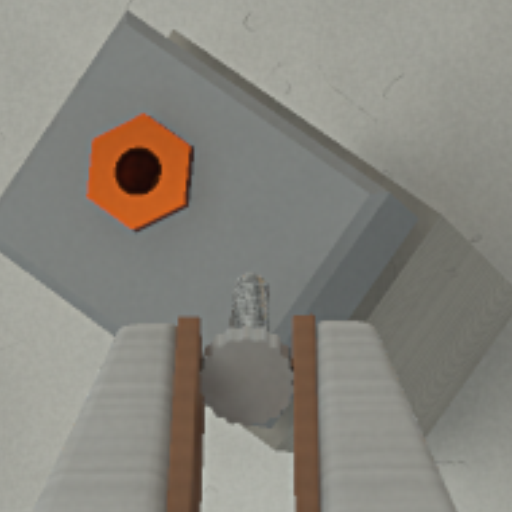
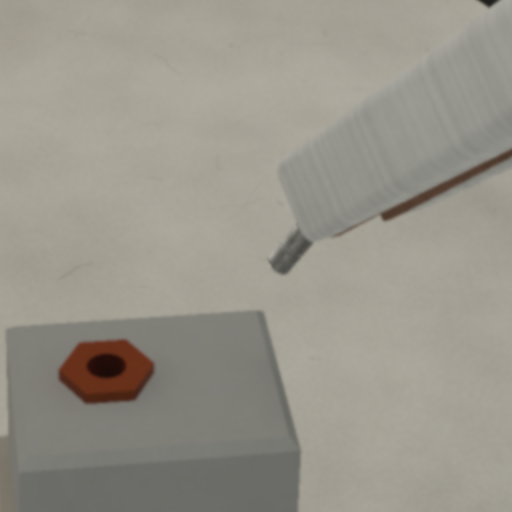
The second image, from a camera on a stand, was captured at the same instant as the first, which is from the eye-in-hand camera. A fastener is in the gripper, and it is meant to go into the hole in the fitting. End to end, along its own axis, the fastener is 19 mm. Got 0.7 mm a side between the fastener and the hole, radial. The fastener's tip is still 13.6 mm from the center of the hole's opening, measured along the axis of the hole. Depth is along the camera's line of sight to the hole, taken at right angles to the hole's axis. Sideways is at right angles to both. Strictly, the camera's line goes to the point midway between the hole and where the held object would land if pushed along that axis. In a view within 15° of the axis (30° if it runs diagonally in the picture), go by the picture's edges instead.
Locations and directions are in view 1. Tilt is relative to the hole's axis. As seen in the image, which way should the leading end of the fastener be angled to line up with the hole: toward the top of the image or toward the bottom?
bottom
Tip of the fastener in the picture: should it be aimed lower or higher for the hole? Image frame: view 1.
lower
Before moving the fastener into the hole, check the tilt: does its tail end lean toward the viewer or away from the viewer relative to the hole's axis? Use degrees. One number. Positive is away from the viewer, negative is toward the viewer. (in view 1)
-24
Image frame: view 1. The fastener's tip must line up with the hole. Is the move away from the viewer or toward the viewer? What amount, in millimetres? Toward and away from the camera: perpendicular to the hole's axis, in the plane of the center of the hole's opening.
18 mm away
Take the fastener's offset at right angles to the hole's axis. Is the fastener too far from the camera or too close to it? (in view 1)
Too close to the camera, by 18 mm.
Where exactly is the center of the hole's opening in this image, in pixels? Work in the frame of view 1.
[137, 171]
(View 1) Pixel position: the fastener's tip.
[250, 289]
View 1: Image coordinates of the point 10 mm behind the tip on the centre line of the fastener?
[248, 336]
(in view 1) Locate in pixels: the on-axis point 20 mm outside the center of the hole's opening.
[65, 131]
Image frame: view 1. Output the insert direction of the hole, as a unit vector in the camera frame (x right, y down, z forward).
[0.21, 0.03, 0.98]
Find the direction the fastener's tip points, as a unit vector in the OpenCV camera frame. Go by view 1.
[0.00, -0.43, 0.90]
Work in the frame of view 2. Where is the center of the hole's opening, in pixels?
[106, 365]
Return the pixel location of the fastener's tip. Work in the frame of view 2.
[277, 264]
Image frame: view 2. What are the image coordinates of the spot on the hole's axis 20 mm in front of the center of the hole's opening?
[106, 215]
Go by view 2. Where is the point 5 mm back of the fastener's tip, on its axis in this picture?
[300, 237]
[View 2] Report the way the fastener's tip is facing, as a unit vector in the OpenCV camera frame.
[-0.49, 0.67, 0.56]
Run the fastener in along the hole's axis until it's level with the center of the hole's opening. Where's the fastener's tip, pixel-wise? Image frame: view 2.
[273, 365]
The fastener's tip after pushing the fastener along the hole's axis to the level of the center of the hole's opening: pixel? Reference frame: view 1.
[287, 305]
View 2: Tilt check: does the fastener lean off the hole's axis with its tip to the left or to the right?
Left
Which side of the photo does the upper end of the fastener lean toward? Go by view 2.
The right.
